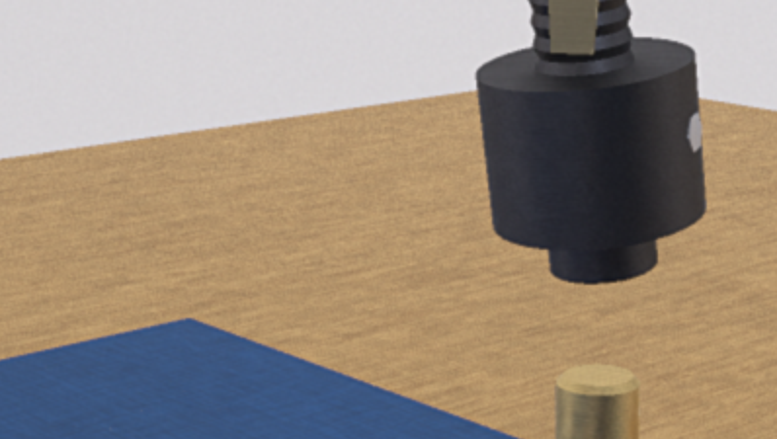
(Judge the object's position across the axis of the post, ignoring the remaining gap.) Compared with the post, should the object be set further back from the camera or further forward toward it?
Further forward

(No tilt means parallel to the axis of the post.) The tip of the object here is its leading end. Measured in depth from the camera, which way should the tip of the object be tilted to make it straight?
Toward the camera

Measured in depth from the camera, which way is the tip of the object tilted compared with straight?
Away from the camera

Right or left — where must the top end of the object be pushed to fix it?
It must be pushed to the right.

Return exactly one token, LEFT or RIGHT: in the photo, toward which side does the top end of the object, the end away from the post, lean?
LEFT

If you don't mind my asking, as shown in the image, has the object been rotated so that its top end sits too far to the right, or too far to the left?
Its top end sits 6° too far to the left.

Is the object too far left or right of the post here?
right

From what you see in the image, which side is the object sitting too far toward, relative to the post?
The right

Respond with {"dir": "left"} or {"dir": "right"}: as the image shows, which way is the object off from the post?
{"dir": "right"}
